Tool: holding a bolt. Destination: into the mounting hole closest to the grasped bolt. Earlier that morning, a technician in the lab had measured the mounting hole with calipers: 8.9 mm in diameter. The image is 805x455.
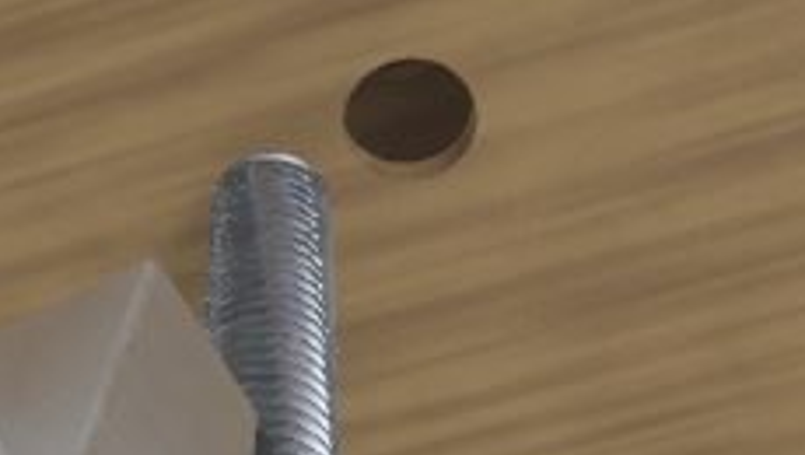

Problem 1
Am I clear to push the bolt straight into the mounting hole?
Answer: Not yet. Tilt the bolt's back end 3° right, pivoting on its leading end. Shift the bolt 9.9 mm right and 3.0 mm to the near side. Then push it straight in.
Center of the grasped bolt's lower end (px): x=271, y=203
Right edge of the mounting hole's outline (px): x=476, y=110
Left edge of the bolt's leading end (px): x=214, y=210
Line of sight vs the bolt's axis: 27°
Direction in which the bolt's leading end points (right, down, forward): [0.06, -0.31, 0.95]
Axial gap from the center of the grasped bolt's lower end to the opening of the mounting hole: 3.0 mm
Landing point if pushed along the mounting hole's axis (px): x=270, y=182
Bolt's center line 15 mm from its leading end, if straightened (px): x=281, y=320
